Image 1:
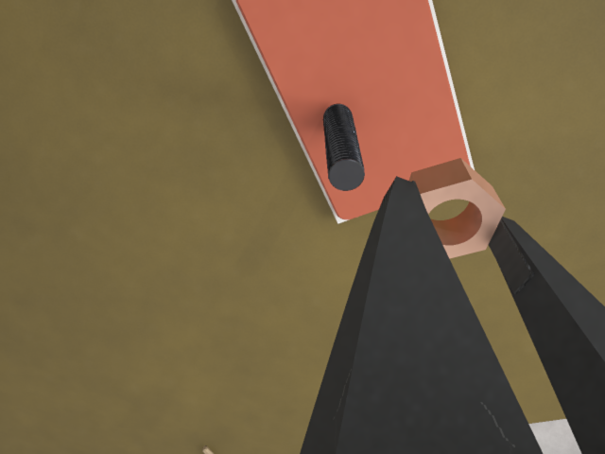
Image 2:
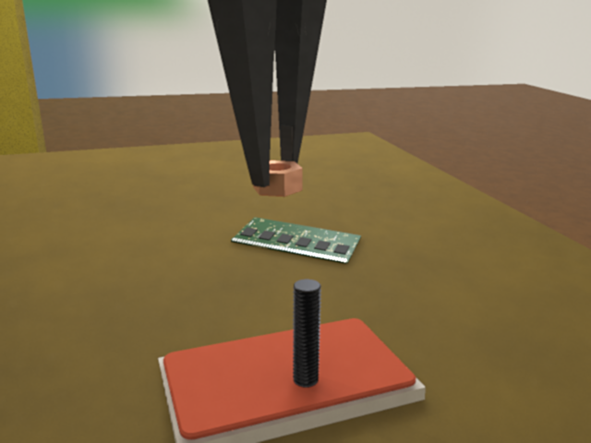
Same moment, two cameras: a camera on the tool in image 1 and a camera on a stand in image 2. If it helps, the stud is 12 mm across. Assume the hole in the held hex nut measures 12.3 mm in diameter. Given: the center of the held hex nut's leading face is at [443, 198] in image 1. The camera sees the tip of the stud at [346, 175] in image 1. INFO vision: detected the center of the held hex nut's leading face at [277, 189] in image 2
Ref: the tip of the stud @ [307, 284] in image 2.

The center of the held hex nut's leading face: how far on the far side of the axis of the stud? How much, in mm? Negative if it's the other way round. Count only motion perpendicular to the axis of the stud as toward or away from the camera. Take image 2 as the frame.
+20.3
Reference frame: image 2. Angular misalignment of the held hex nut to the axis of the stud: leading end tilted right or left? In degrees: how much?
right, 1°
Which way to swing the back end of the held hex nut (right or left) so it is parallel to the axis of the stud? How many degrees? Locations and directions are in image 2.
right, 1°
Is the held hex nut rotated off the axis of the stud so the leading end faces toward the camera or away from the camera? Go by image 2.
away
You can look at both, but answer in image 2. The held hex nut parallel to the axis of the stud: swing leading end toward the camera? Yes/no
yes
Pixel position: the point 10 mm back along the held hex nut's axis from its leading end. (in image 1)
[453, 222]
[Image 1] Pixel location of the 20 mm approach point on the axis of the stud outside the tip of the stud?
[352, 210]
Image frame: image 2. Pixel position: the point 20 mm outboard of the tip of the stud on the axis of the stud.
[307, 240]
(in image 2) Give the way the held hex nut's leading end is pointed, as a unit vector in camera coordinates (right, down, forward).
[0.01, 0.93, 0.36]
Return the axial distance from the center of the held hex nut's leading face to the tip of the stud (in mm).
36.1 mm
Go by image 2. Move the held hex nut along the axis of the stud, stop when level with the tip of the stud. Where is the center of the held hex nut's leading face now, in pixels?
[277, 265]
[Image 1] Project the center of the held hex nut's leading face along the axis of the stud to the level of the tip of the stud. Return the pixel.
[414, 134]
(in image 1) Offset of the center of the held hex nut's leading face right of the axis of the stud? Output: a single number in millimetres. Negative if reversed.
+23.1
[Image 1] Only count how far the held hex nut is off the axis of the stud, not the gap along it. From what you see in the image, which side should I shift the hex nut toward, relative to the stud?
The left
